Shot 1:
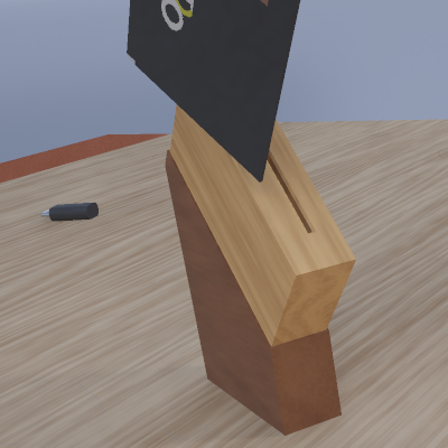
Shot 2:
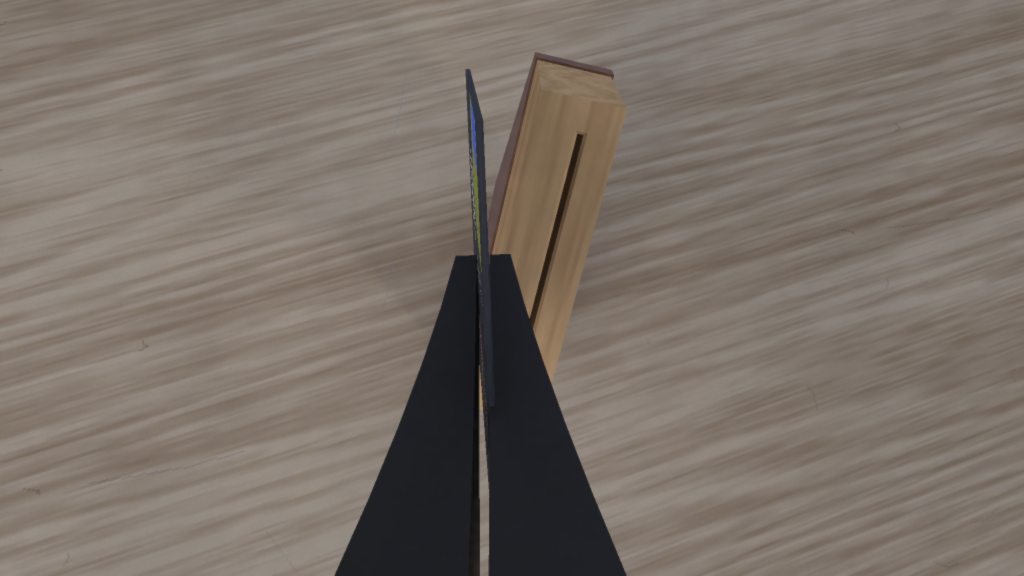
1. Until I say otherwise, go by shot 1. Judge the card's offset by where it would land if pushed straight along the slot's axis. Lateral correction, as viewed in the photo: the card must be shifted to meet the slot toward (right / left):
Right
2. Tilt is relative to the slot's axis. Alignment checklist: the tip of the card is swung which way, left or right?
right
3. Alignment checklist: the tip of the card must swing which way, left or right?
left
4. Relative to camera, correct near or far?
Far
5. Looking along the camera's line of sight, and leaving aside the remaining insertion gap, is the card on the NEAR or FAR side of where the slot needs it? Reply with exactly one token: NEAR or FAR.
NEAR
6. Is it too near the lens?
Yes
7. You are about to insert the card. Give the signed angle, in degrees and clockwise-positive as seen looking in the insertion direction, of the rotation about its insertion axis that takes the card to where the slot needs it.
+14.6°
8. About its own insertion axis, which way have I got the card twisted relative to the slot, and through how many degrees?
Counterclockwise, through 14.6 degrees.
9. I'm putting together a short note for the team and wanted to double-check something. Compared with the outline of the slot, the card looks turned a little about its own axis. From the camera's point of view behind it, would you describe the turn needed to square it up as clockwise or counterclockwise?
Clockwise
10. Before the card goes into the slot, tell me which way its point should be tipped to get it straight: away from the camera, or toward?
Away
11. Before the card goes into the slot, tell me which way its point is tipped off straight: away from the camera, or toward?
Toward
